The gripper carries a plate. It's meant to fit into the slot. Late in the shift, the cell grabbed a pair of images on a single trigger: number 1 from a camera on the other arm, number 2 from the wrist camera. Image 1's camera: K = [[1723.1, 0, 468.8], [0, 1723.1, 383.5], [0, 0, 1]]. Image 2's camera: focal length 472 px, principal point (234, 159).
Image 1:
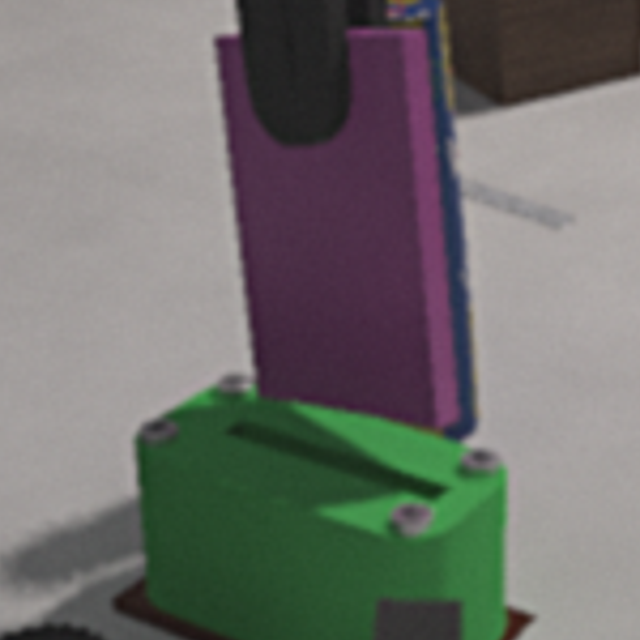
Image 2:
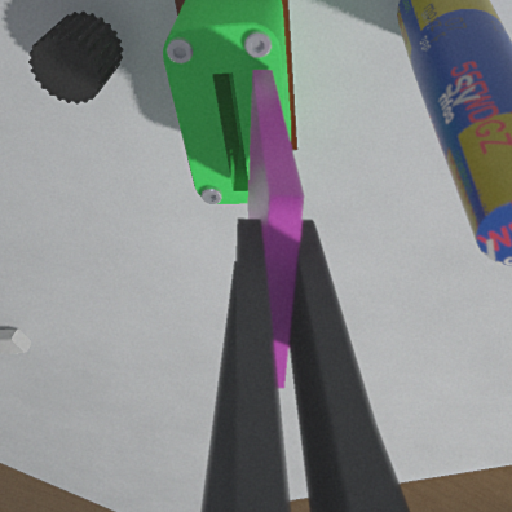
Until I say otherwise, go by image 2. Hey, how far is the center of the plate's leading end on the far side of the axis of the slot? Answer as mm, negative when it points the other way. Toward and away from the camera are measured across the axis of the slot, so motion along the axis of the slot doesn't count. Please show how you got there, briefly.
Image 2: leading end at (259, 142), slot at (232, 137)
Image 1: leading end at (353, 408), slot at (334, 459)
Let g be the gap along the axis, d the offset away from image 2's camera, and s the offset to the right in image 2
s ≈ 7.6 mm
In image 2 it looks 0.1 mm out along the axis: 0.59 g + 0.8 d - 0.04 s = 0.1
In image 1 it looks 8.3 mm out along the axis: 0.87 g - 0.37 d + 0.32 s = 8.3
Solving: g = 5.3 mm, d = -3.4 mm
=> -3.4

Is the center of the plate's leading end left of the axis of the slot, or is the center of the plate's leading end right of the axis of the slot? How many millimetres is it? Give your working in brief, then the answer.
Leading end at (259, 142), slot at (232, 137)
Gap along the axis ≈ 5.3 mm
Pushed straight in, it lands at (260, 131)
Its miss has a component of 26.1 px right
Scale that way ≈ 3.43 px/mm
Offset = 26.1 / 3.43 = 7.6 mm
=> 7.6 mm right

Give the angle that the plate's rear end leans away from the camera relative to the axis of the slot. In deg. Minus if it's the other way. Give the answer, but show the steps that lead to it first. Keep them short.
If it were straight, the plate would be seen about 37° from end-on
It's seen about 26° from end-on
Its rear end leans 37 - 26 = 11° towards the camera, so its leading end points away from the camera
=> -11

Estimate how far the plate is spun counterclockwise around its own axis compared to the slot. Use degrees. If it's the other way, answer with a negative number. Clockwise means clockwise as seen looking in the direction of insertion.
-8

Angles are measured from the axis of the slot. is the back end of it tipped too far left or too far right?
right

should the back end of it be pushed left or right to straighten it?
left
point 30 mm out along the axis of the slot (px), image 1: (328, 291)
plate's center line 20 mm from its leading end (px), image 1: (341, 291)
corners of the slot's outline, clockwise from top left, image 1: (222, 432), (242, 419), (452, 487), (433, 502)
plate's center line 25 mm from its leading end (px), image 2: (264, 188)
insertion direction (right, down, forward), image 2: [0.09, -0.62, 0.78]
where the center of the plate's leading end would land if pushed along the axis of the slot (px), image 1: (354, 436)

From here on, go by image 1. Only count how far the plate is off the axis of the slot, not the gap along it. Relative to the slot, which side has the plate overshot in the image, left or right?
Right
